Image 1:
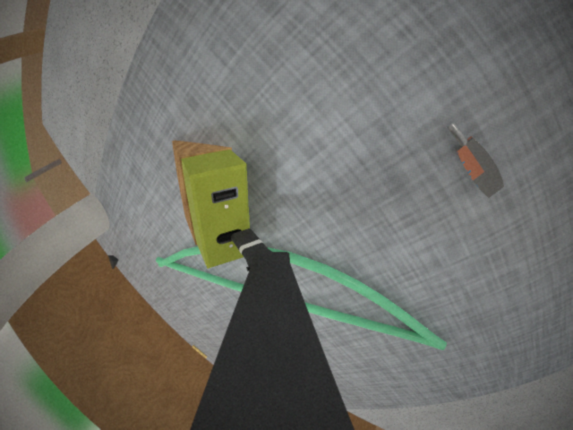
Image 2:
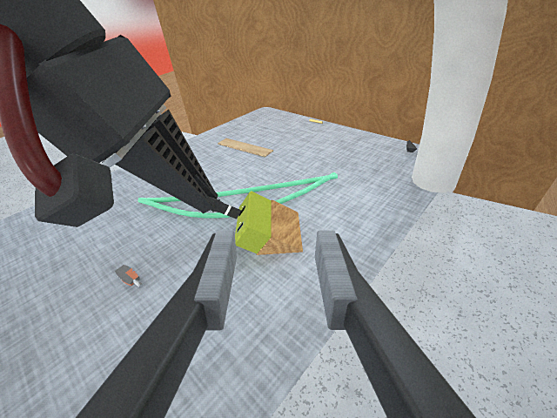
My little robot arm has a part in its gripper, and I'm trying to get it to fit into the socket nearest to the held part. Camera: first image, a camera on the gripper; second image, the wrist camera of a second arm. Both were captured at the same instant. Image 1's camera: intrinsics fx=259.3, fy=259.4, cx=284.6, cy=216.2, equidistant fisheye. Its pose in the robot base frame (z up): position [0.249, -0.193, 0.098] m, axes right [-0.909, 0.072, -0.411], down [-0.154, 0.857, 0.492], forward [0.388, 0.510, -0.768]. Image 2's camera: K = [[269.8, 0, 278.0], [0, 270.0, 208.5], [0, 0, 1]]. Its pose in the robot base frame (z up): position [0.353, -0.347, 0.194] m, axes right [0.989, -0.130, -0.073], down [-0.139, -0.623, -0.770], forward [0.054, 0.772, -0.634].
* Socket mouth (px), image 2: (242, 210)
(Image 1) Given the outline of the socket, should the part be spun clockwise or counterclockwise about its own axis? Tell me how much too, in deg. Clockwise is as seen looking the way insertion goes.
Clockwise, 1°
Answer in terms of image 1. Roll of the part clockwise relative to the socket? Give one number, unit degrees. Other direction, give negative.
-1
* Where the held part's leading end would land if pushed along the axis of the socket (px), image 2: (239, 214)
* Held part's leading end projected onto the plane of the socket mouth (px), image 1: (240, 233)
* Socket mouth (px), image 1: (229, 236)
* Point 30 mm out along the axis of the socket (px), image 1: (251, 271)
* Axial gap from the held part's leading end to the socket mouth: 0.9 mm
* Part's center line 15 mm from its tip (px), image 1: (253, 249)
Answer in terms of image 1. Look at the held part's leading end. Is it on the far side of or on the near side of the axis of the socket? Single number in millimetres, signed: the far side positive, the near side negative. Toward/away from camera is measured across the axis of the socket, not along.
+2.3
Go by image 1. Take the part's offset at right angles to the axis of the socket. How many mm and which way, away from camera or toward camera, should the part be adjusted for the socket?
2.3 mm toward the camera.
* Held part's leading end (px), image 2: (238, 214)
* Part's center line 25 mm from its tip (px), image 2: (217, 206)
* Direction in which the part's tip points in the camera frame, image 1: [-0.53, -0.48, 0.70]
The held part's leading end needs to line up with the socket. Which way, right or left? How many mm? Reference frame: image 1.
Left, 6.2 mm
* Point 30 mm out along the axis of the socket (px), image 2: (216, 199)
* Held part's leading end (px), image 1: (241, 234)
